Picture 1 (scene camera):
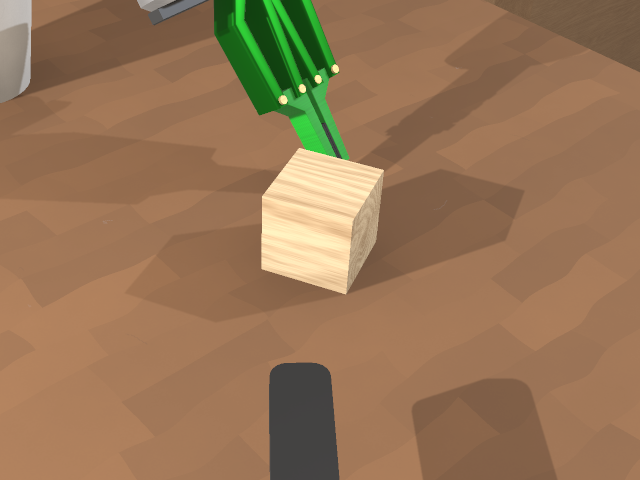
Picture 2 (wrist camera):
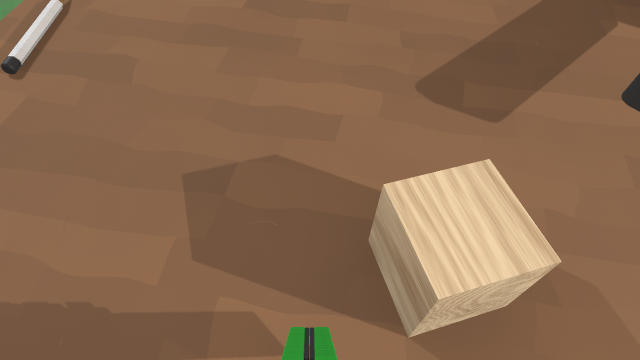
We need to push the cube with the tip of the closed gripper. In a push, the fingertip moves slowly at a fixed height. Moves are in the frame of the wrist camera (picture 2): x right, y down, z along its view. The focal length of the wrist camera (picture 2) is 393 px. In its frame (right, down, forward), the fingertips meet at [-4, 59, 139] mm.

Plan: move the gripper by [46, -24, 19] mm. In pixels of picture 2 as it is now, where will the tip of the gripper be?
[425, 266]

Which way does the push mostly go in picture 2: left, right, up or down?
right

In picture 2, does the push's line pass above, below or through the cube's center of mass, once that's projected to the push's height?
Through it

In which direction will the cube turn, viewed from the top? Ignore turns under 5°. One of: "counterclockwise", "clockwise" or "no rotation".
no rotation

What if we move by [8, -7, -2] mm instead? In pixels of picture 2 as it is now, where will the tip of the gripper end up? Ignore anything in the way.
[331, 327]

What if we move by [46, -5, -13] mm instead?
[452, 348]
